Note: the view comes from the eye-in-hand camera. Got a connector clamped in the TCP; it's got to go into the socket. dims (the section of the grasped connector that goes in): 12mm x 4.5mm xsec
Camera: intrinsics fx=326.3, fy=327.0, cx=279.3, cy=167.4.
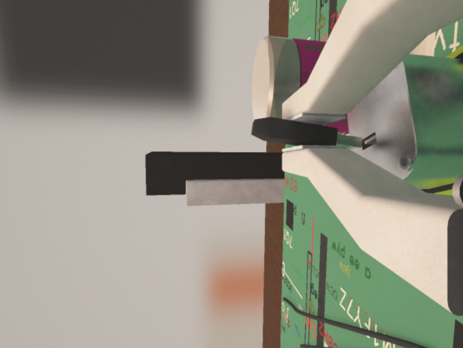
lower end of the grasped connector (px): x=356, y=143
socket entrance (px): x=368, y=141
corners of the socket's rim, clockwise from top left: x=361, y=140, x=375, y=131, x=376, y=142, x=362, y=150
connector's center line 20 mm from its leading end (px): x=313, y=136
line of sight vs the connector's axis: 68.2°
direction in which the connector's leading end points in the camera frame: [0.98, 0.14, 0.16]
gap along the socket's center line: 6.0 mm
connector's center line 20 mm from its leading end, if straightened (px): x=314, y=143
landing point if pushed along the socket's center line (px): x=368, y=144
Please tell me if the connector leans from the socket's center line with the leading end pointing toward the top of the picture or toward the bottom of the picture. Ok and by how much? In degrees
down, 7.8°
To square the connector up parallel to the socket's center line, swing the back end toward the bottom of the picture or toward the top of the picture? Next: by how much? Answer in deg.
down, 7.8°
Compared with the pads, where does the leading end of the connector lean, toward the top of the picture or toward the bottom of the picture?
down
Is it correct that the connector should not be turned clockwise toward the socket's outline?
Yes
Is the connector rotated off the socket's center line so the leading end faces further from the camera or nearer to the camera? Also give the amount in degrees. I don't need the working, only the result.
nearer, 6.4°
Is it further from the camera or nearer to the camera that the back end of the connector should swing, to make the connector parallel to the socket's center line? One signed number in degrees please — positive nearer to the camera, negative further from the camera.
+6.4
